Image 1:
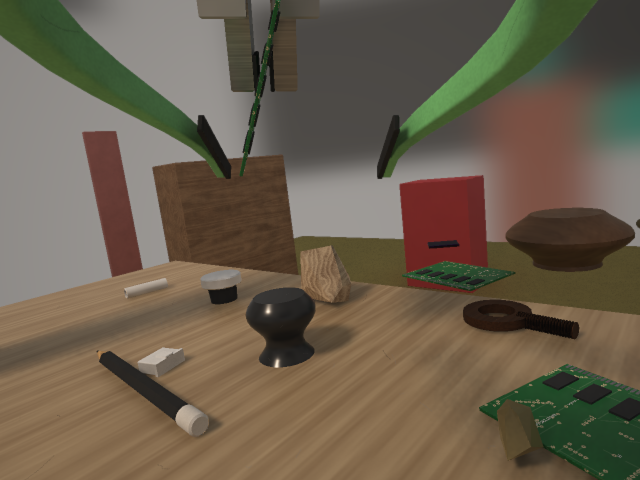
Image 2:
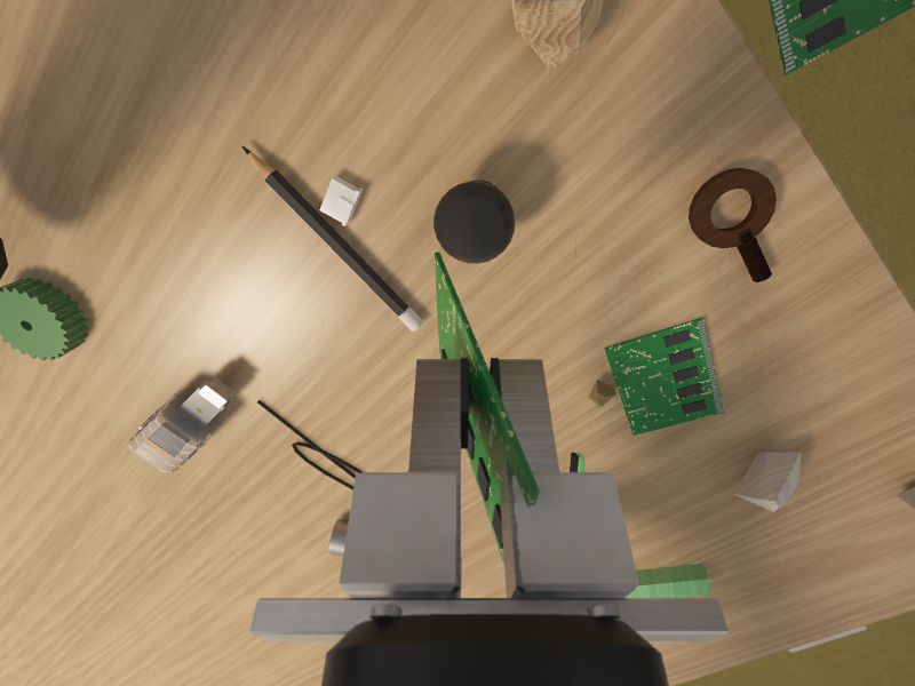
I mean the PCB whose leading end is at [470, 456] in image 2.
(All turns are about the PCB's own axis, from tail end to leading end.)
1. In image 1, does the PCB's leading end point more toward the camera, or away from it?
toward
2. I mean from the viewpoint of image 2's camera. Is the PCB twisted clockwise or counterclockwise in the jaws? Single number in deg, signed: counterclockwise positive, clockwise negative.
16
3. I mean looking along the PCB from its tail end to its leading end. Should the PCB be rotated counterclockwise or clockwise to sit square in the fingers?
clockwise
